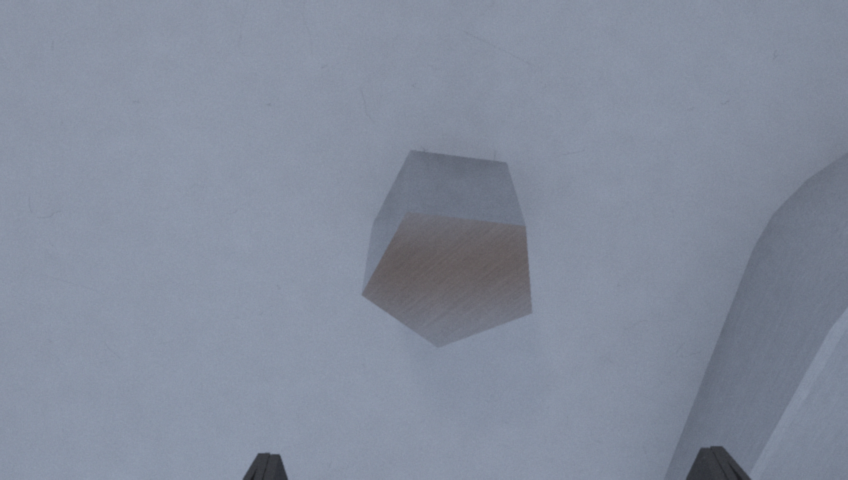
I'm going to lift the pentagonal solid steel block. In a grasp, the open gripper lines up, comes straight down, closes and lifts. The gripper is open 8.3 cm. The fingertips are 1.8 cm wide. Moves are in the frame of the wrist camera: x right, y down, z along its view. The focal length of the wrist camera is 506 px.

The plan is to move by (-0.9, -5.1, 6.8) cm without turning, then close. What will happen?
It's held firmly, and lifts cleanly.

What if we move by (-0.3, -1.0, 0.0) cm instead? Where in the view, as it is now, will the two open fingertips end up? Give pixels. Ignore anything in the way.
(274, 428) and (674, 422)
